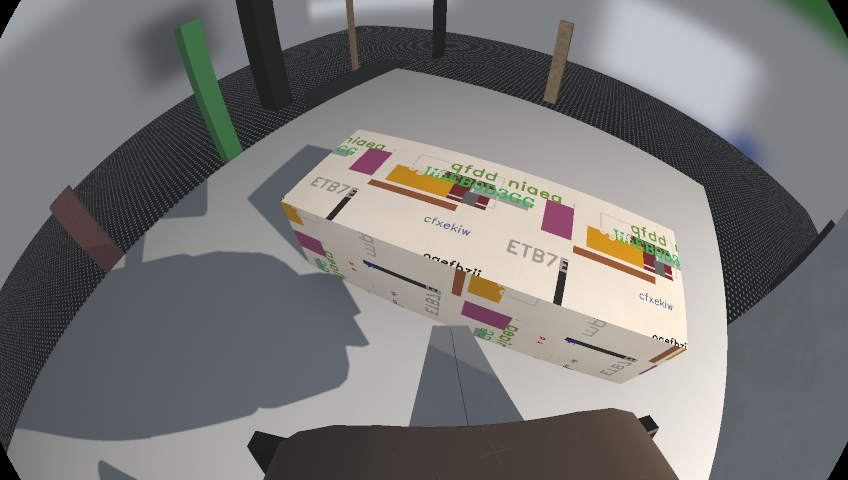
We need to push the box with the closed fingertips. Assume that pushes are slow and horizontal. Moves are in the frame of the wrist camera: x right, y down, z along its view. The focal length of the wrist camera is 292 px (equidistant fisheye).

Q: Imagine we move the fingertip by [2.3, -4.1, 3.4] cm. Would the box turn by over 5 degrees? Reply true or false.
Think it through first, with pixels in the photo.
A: The push goes from [448, 344] to [490, 235].
In the photo, it goes mostly up.
The center of mass is at [490, 250]. Projected to the push's height, it's at [498, 221].
The push's line passes through the center of mass.
Pushing up, through the center of mass, slides it with almost no turn.
Answer: false

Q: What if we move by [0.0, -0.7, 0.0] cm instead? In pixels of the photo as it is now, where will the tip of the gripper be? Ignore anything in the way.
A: [449, 327]

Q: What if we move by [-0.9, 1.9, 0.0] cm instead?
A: [423, 388]

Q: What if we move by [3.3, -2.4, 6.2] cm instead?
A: [496, 266]

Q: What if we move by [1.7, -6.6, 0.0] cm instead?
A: [494, 169]
